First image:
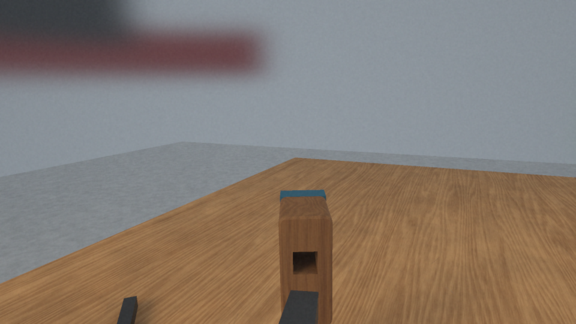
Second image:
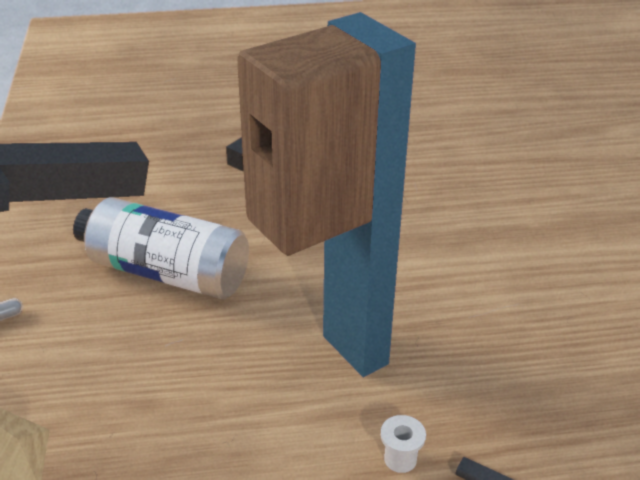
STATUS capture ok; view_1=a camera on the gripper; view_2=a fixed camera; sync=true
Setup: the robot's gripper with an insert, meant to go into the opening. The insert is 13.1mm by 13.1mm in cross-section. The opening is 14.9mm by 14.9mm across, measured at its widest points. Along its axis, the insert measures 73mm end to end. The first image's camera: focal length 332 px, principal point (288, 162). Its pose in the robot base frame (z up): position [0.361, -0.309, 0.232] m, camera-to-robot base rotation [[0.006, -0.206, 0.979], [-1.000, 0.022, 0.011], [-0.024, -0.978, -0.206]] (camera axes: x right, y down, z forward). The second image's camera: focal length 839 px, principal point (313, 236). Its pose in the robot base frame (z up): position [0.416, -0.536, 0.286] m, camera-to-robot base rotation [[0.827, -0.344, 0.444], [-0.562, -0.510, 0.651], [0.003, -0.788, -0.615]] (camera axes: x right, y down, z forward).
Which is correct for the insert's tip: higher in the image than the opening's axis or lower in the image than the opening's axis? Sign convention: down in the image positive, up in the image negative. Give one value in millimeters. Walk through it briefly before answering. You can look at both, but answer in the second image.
Tip at (140, 168), opening at (261, 140)
Gap along the axis ≈ 44.7 mm
Pushed straight in, it lands at (257, 129)
Its miss has a component of 11.5 px up in the image
Scale that way ≈ 2.86 px/mm
Offset = 11.5 / 2.86 = 4.0 mm
Answer: -4.0
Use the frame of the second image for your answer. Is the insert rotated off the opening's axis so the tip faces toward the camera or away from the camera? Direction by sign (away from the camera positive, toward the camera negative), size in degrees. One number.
+3
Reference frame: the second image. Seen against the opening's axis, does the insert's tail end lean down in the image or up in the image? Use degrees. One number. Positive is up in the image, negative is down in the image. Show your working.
Tip at (140, 168)
30 mm back along its center line: (47, 171)
If it were straight, that would be at (52, 198)
The difference has a component of 26.9 px up in the image
At about 3.25 px/mm, that's 26.9 / 3.25 = 8.3 mm
Its tail end leans asin(8.3 / 30) = 16° that way, so its tip points down in the image
Answer: +16
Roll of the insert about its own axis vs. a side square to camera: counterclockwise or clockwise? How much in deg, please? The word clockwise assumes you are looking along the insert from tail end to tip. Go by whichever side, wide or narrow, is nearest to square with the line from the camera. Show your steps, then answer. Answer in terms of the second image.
Across its tip, its midline runs from (137, 185) to (143, 151)
Square to the camera, that would run from (141, 188) to (139, 148)
So it's rolled about 30° clockwise
Answer: 30° clockwise
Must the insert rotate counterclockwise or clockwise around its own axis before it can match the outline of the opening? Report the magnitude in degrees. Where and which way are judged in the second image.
1° counterclockwise
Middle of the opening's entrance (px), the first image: (305, 263)
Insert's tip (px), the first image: (304, 305)
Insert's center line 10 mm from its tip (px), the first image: (302, 313)
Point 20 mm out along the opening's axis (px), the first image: (306, 281)
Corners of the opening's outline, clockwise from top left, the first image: (292, 251), (317, 251), (317, 274), (293, 274)
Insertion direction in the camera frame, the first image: [0.01, -0.21, 0.98]
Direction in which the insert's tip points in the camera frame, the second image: [0.86, -0.07, 0.51]
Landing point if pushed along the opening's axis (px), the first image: (301, 258)
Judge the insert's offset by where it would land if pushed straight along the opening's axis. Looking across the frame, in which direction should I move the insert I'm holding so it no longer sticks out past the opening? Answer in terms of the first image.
To the right.
